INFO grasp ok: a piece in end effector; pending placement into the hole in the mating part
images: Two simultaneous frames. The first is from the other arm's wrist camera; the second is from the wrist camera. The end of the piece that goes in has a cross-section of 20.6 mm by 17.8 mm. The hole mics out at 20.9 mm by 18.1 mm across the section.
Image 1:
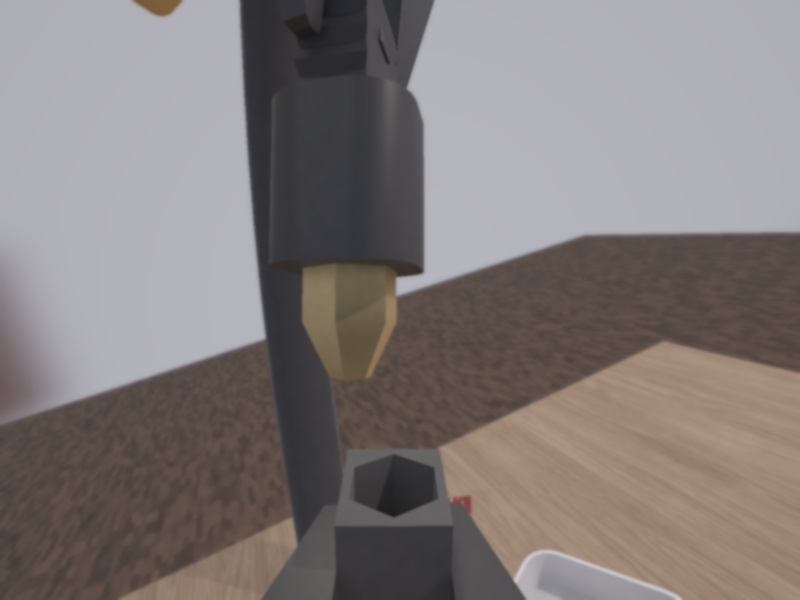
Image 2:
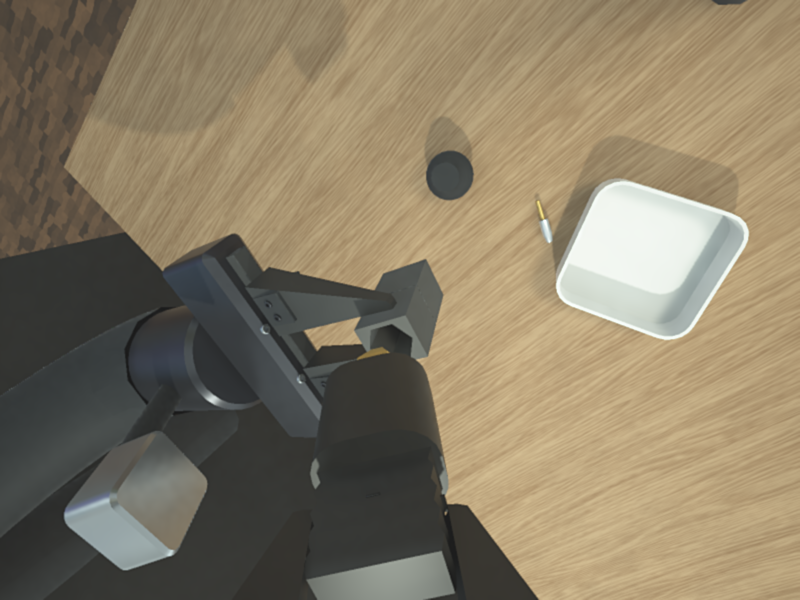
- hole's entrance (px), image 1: (393, 482)
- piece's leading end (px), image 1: (350, 377)
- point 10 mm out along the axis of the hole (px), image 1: (394, 440)
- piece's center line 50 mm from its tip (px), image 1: (352, 148)
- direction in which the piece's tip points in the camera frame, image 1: [0.00, 1.00, -0.06]
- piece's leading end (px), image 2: (378, 357)
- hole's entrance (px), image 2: (390, 343)
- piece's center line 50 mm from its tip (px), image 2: (380, 460)
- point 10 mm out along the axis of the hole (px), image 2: (385, 358)
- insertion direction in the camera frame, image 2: [0.21, -0.53, 0.82]
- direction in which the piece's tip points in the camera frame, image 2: [-0.05, -0.43, 0.90]
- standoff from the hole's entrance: 2.17 cm
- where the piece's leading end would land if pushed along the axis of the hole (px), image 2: (392, 323)
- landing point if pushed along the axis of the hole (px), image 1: (352, 466)
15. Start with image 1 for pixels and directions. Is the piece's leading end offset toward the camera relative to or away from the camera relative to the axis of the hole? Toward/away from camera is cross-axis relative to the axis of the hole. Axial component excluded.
away
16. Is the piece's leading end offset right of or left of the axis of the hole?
left
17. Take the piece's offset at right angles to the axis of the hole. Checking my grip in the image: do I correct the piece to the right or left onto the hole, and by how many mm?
Right, 9.0 mm
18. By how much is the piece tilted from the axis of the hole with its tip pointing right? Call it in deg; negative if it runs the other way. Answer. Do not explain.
-1
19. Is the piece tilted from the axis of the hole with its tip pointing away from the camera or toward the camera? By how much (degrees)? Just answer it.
toward, 17°
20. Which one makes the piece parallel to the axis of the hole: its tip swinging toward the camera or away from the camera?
away
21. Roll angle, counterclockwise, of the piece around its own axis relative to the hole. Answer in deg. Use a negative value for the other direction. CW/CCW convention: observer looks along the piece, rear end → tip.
-12
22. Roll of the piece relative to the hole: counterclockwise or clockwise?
clockwise
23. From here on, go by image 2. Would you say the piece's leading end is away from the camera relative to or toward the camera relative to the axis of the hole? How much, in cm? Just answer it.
toward, 1.06 cm
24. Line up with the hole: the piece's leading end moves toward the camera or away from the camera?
away
